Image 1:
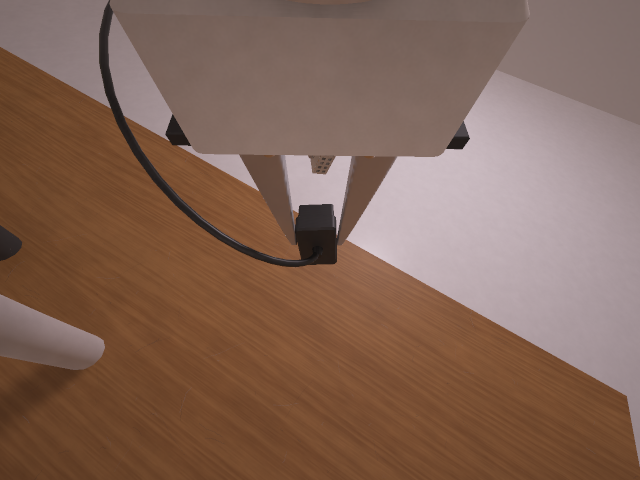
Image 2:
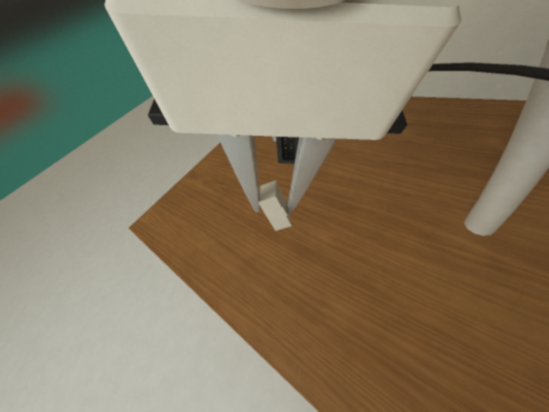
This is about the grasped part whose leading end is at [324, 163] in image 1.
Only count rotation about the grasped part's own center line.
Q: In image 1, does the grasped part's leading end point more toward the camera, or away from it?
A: toward

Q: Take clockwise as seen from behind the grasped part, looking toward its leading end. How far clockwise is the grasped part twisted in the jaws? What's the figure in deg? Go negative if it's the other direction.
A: -25
